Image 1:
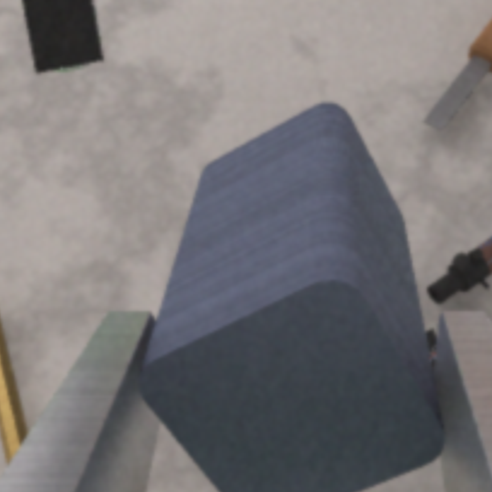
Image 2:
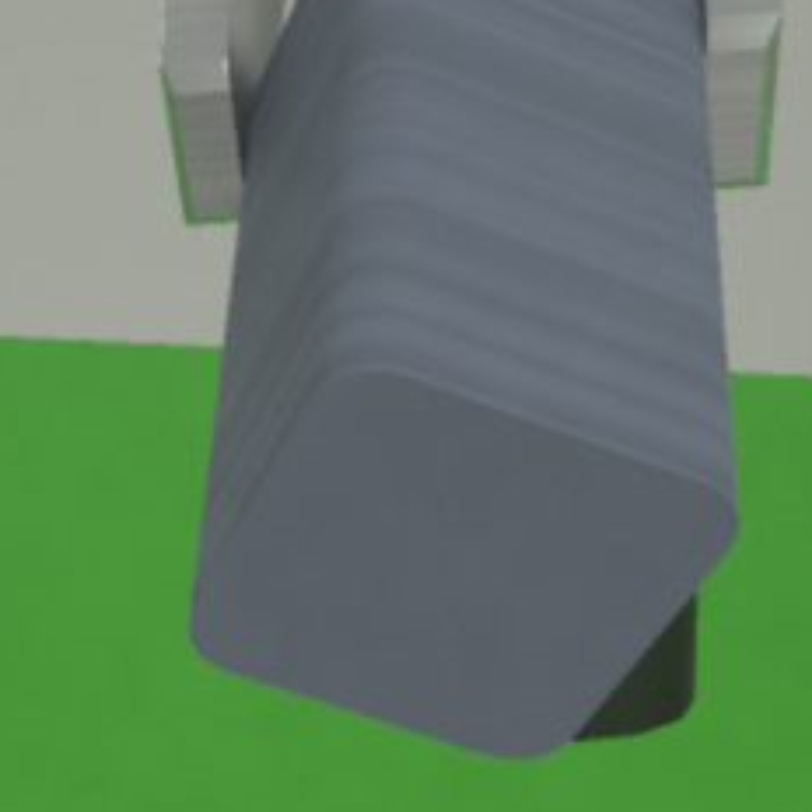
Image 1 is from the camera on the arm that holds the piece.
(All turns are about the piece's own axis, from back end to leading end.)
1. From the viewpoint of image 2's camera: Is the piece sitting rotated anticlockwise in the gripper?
no
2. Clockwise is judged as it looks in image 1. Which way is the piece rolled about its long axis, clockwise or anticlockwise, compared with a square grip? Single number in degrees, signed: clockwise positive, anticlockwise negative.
-28.5
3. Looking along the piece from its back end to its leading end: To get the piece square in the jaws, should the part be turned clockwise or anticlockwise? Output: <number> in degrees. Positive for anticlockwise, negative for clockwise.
-28.5
